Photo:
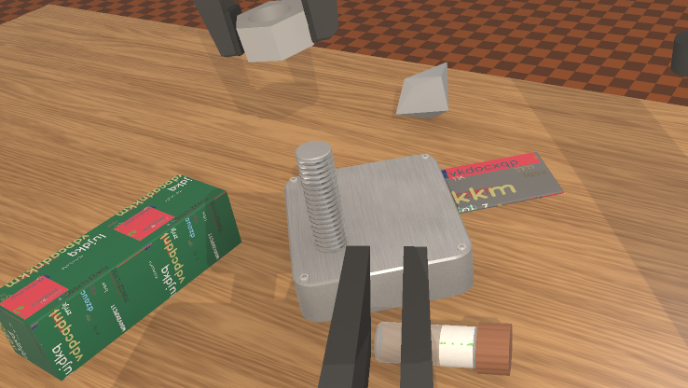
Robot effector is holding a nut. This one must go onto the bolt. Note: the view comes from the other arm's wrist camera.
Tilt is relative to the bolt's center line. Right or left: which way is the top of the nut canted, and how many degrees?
Left, 6 degrees
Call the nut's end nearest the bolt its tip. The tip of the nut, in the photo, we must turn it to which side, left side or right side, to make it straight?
left
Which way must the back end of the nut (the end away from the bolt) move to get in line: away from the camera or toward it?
Toward it
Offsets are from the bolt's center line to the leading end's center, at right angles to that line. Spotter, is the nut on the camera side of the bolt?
No
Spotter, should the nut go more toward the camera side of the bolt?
Yes
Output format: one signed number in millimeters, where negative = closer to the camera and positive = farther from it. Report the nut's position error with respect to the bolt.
3.8
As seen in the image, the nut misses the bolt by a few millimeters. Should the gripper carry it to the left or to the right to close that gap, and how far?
To the right, 4.2 mm
